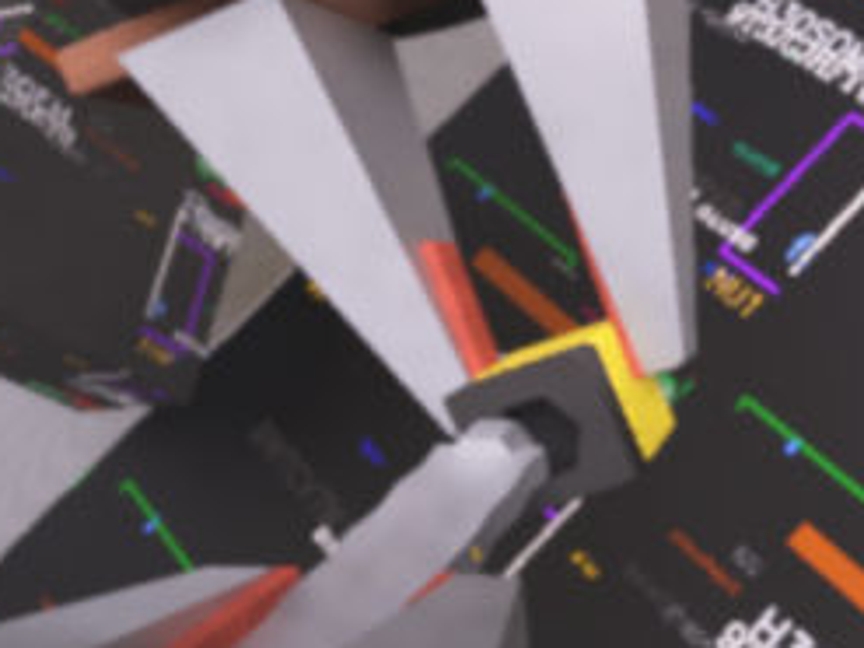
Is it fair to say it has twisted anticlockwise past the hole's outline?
No

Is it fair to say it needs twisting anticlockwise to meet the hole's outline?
Yes

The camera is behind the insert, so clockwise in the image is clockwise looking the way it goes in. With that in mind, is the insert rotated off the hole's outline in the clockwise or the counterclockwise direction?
It's rotated off in the clockwise direction.

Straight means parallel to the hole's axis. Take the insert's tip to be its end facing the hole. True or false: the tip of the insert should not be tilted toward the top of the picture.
True

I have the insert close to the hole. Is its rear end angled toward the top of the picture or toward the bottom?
Bottom

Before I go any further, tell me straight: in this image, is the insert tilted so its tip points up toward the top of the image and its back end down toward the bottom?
Yes

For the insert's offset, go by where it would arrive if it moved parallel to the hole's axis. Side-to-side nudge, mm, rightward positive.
4 mm

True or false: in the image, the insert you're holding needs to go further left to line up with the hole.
False
